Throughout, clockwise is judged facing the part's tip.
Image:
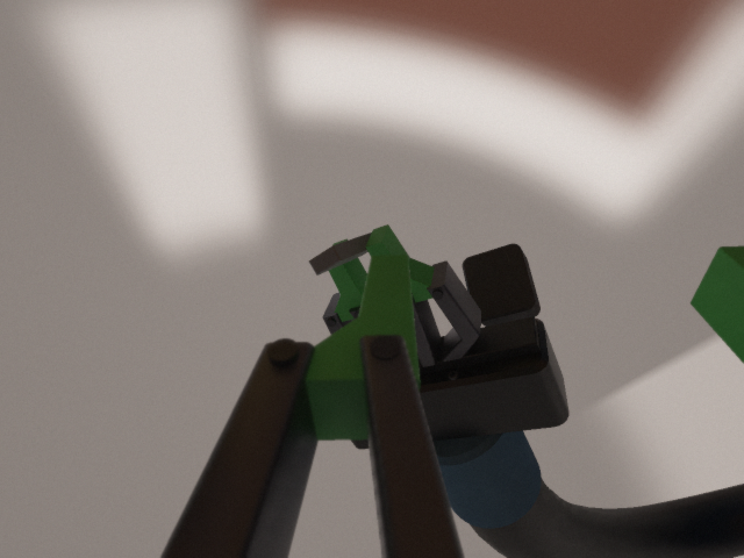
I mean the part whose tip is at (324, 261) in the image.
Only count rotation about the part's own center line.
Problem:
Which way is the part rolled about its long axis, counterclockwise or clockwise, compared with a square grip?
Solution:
counterclockwise
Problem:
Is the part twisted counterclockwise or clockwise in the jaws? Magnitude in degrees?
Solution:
counterclockwise, 12°
